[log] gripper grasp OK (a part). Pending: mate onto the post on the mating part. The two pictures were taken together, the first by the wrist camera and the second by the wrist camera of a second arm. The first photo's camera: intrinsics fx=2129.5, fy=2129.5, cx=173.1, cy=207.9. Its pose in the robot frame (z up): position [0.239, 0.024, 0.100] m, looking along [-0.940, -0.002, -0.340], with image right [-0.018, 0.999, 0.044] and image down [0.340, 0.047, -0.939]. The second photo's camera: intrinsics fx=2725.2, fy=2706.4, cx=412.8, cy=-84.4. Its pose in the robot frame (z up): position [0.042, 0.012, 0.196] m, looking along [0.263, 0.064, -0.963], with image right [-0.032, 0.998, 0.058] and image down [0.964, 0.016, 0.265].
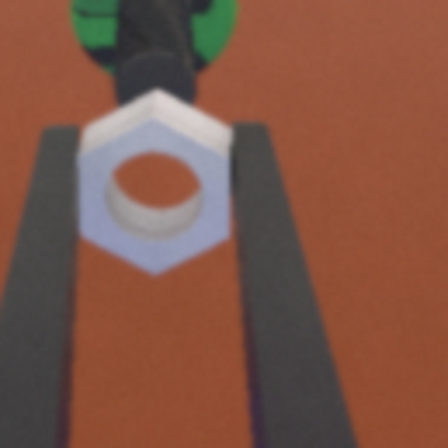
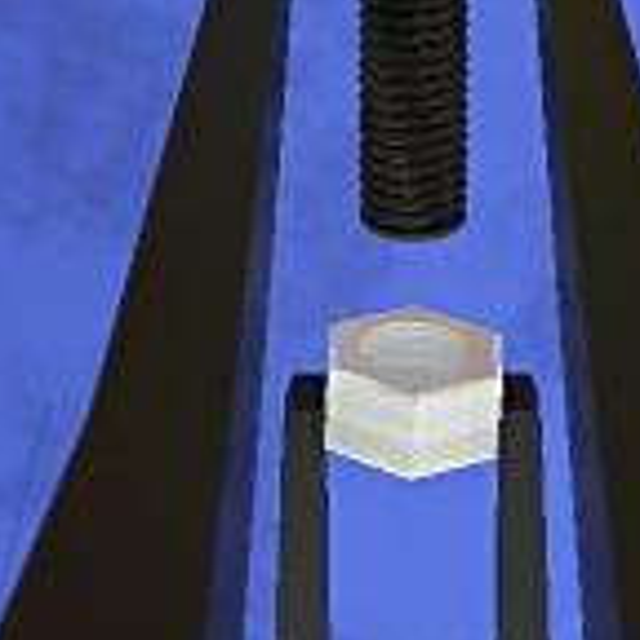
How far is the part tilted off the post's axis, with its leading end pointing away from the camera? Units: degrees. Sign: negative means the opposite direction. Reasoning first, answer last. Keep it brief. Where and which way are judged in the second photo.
Leading end at (415, 348)
10 mm back along its center line: (404, 501)
If it were straight, that would be at (415, 501)
The difference has a component of 0.3 px toward the camera
At about 9.39 px/mm, that's 0.3 / 9.39 = 0.0 mm
Its tail end leans asin(0.0 / 10) = 0° that way
Final answer: 0
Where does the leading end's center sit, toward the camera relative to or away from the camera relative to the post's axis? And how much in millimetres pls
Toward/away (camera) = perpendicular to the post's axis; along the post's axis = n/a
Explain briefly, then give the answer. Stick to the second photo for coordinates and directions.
The second photo: leading end at (415, 348), post at (413, 220)
The first photo: leading end at (158, 166), post at (155, 91)
Let g be the gap along the axis, d the offset away from the second photo's camera, and s the offset to the right in the second photo
s ≈ 0.1 mm
In the second photo it looks 7.2 mm out along the axis: 0.9 g - 0.44 d = 7.2
In the first photo it looks 5.0 mm out along the axis: 0.36 g + 0.93 d = 5.0
Solving: g = 8.9 mm, d = 1.9 mm
Final answer: Away, 1.9 mm
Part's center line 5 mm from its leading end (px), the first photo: (154, 196)
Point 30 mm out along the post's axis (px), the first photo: (158, 282)
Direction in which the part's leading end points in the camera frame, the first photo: [0.05, -0.41, 0.91]
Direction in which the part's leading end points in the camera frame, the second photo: [0.07, -0.94, -0.34]
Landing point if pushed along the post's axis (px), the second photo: (415, 205)
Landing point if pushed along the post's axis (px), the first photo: (157, 115)
